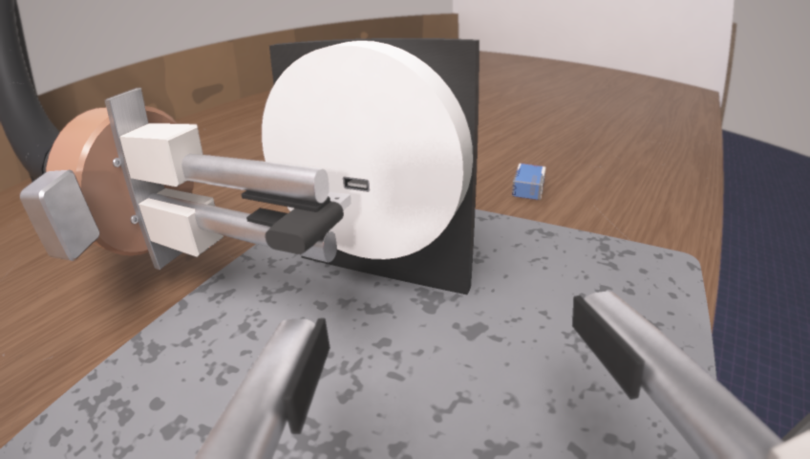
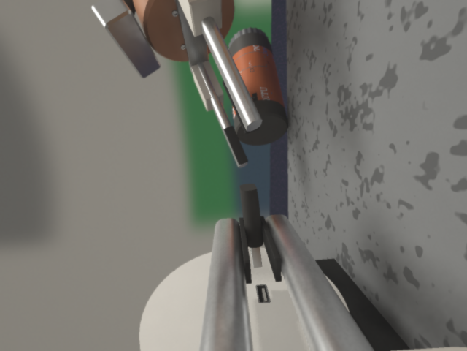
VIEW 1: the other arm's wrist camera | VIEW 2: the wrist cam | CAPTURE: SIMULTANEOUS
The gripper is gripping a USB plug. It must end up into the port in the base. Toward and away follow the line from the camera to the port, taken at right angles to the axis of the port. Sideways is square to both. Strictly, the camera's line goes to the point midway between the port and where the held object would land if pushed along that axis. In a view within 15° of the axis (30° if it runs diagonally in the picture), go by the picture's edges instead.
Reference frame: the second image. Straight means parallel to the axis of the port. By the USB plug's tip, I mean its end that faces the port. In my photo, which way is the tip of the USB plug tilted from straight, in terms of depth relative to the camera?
Toward the camera

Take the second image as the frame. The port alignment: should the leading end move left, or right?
right

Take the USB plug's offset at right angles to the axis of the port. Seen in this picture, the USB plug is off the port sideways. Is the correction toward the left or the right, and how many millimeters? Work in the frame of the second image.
Toward the right, 2.2 mm

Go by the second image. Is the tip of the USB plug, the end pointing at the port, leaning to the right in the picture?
Yes

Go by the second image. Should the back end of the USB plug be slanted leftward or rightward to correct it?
It should be slanted rightward.
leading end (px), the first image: [338, 197]
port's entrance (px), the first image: [356, 184]
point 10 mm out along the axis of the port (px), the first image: [345, 193]
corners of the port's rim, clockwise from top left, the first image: [343, 177], [367, 180], [368, 190], [344, 187]
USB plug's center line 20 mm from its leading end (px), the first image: [314, 217]
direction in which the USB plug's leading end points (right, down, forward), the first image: [0.34, -0.44, 0.83]
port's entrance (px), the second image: [262, 293]
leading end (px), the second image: [256, 261]
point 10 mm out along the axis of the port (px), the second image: [261, 276]
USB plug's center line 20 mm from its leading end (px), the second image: [252, 225]
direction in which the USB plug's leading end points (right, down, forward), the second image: [0.13, 0.98, 0.15]
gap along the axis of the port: 18.3 mm
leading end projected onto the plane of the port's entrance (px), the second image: [258, 291]
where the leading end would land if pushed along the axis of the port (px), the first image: [358, 180]
